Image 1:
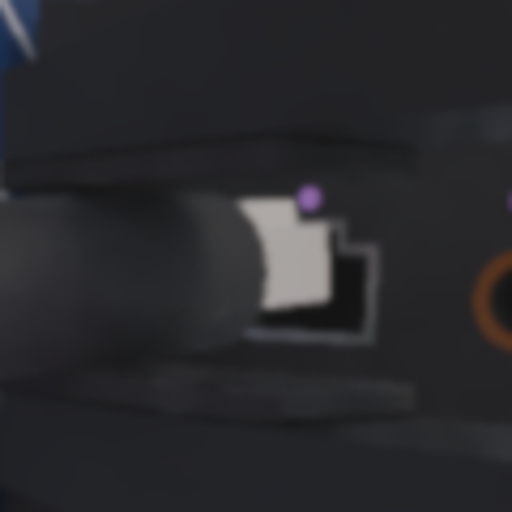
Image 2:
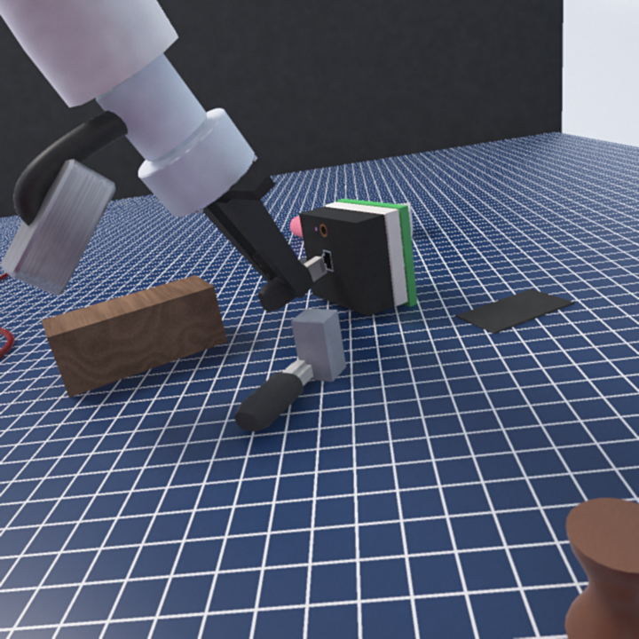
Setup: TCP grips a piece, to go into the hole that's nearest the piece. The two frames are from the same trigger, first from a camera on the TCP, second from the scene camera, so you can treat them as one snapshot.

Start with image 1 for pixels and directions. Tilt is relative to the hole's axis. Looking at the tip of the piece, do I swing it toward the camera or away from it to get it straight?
Away
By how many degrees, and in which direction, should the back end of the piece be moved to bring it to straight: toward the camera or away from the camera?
10°, toward the camera
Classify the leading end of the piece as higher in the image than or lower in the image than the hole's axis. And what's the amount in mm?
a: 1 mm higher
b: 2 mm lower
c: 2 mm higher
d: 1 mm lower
c
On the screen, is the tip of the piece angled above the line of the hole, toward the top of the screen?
Yes
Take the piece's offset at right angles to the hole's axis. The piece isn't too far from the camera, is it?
Yes, it is.
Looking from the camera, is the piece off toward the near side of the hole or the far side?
Far side
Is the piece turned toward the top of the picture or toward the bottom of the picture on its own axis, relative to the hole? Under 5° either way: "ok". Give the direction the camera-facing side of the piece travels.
ok
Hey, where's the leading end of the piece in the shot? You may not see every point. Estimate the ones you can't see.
(275, 261)
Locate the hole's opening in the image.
(305, 292)
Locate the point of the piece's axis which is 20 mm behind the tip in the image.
(145, 273)
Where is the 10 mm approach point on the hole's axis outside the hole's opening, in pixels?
(267, 285)
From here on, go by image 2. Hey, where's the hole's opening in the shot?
(328, 260)
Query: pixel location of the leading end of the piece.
(321, 264)
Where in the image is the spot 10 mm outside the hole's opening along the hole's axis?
(315, 264)
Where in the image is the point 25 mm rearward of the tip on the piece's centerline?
(294, 282)
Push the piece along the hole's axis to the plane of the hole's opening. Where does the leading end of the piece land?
(326, 262)
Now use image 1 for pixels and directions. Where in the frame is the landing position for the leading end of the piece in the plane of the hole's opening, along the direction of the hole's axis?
(289, 264)
